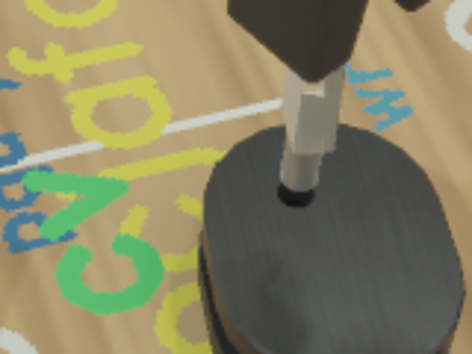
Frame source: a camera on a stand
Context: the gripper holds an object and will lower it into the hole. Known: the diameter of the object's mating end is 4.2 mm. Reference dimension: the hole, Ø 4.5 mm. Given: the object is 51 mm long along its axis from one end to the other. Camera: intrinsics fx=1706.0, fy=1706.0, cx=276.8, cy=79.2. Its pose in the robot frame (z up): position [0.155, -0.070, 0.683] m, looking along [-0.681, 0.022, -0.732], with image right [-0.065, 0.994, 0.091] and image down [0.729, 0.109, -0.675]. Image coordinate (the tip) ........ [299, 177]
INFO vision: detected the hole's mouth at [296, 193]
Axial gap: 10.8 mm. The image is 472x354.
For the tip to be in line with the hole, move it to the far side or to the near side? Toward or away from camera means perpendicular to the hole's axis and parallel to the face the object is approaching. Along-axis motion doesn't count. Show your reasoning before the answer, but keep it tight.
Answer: Tip at [299, 177], hole at [296, 193]
Gap along the axis ≈ 10.8 mm
Pushed straight in, it lands at [289, 237]
Its miss has a component of 44.2 px to the near side
Scale that way ≈ 6.75 px/mm
Offset = 44.2 / 6.75 = 6.5 mm
Answer: Far side
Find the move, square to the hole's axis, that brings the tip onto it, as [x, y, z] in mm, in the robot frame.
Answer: [-6.5, 0.3, 0.0]
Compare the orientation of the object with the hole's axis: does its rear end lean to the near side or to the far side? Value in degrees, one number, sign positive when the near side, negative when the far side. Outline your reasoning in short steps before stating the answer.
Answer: If it were straight, the object would be seen about 40° from end-on
It's seen about 40° from end-on
Its rear end leans 40 - 40 = 0°
Answer: 0
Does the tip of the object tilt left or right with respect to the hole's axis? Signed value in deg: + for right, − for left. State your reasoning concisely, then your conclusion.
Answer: Tip at [299, 177]
10 mm back along its center line: [308, 117]
If it were straight, that would be at [308, 117]
The difference has a component of 0.0 px left
At about 9.44 px/mm, that's 0.0 / 9.44 = 0.0 mm
Its rear end leans asin(0.0 / 10) = 0° that way
Answer: 0
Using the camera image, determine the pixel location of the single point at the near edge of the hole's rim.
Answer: [293, 208]
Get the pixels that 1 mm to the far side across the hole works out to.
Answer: 6.6
